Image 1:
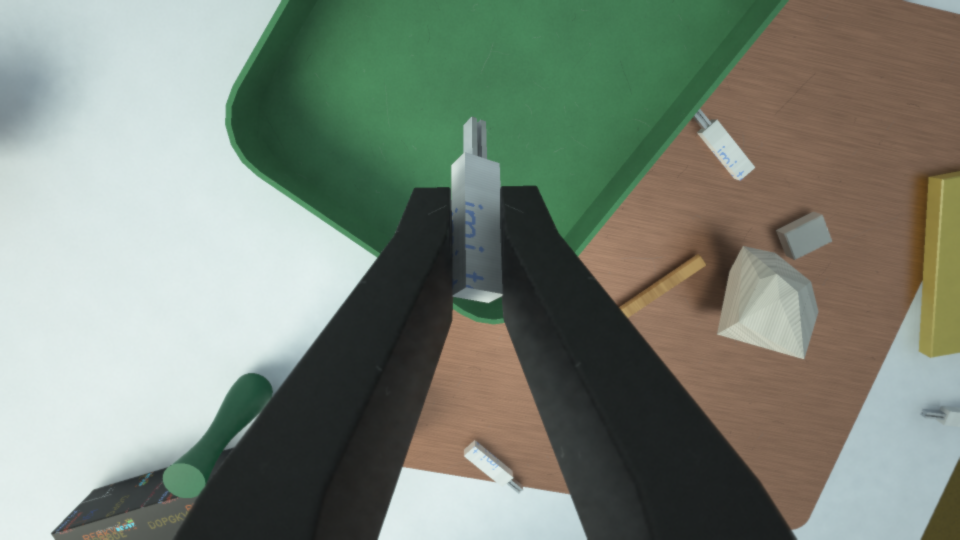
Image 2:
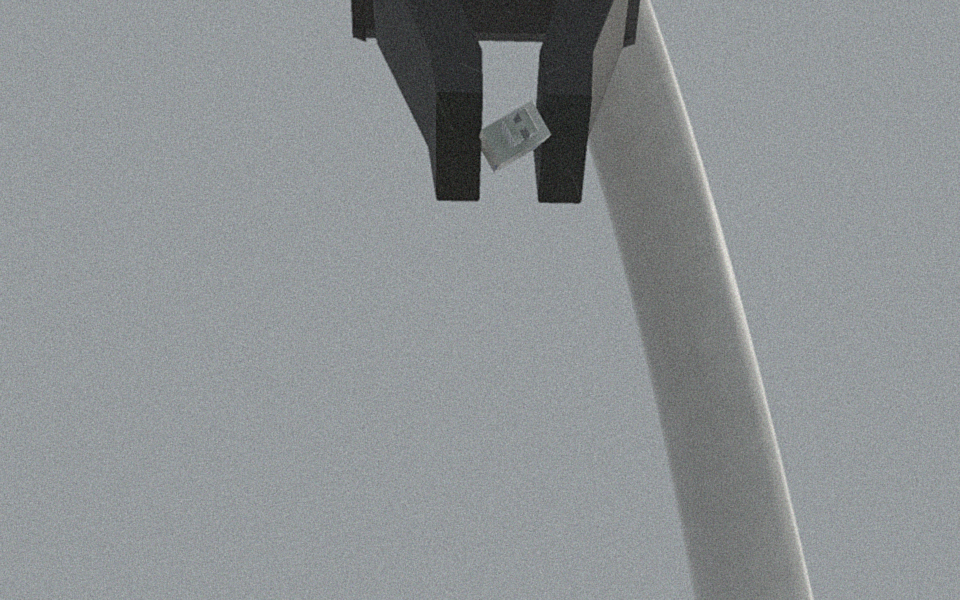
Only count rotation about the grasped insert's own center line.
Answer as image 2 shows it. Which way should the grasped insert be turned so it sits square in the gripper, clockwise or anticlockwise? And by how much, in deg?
Clockwise, 31°
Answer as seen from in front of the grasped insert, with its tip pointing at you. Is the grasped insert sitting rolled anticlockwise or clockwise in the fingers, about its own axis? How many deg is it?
Anticlockwise, 31°
